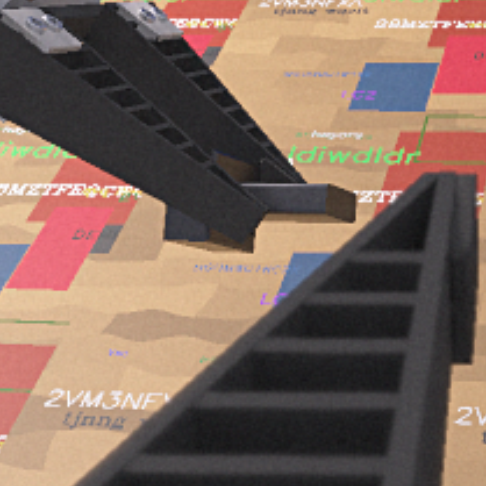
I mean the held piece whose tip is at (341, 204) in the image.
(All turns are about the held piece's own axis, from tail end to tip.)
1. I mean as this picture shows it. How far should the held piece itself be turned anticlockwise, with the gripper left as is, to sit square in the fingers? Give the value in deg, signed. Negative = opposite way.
19

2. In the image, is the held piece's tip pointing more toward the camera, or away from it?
toward

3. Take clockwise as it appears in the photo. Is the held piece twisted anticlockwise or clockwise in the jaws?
clockwise
